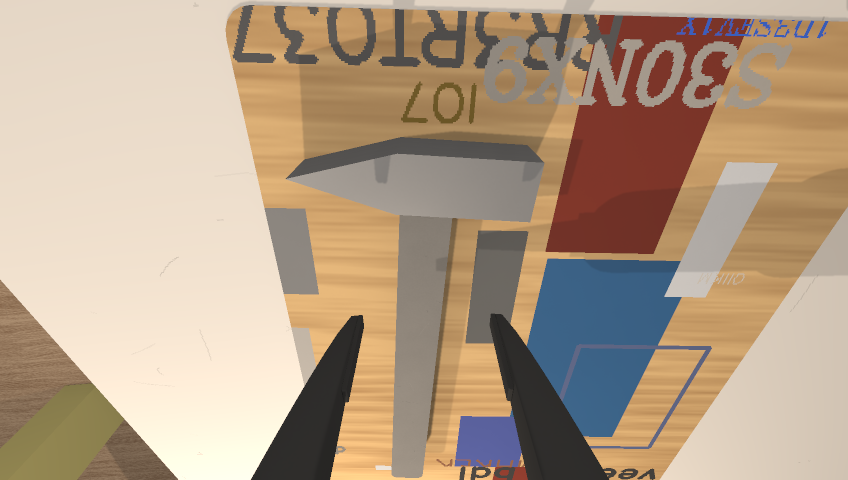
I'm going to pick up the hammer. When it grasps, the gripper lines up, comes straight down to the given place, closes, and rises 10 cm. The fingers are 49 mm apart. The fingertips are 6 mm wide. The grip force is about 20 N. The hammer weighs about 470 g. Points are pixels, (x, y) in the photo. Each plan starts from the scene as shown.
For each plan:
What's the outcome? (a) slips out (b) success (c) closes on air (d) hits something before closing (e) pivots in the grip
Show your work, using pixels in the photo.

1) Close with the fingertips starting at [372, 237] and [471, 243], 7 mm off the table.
Way in: clear.
The fingers overlap it by 12 mm from their tips.
Width at the pads: 22 mm
Once gripped, the pads press on it head-on.
Weight: about 470 g
Center of mass: [432, 209], 20 mm horizontally from the middle of where it's gripped
The pads can hold that.
Answer: b

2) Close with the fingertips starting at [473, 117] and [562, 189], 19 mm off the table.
Way in: clear.
The fingers overlap it by 7 mm from their tips.
They meet a corner or a slope.
That's too steep for friction to hold.
Answer: a

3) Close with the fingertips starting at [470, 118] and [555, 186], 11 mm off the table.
Way in: clear.
The fingers overlap it by 15 mm from their tips.
They meet a corner or a slope.
That's too steep for friction to hold.
Answer: a

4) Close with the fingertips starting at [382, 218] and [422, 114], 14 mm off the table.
Way in: clear.
The fingers overlap it by 12 mm from their tips.
Width at the pads: 26 mm
Once gripped, the pads press on it about 10° from head-on.
Weight: about 470 g
Center of mass: [432, 209], 23 mm horizontally from the middle of where it's gripped
The pads can hold that.
Answer: b

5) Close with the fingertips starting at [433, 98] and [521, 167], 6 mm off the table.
Way in: a finger hits the hammer at [530, 190].
Answer: d

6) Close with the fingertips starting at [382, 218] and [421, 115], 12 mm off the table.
Way in: clear.
The fingers overlap it by 14 mm from their tips.
Width at the pads: 26 mm
Once gripped, the pads press on it about 10° from head-on.
Weight: about 470 g
Center of mass: [432, 209], 23 mm horizontally from the middle of where it's gripped
The pads can hold that.
Answer: b
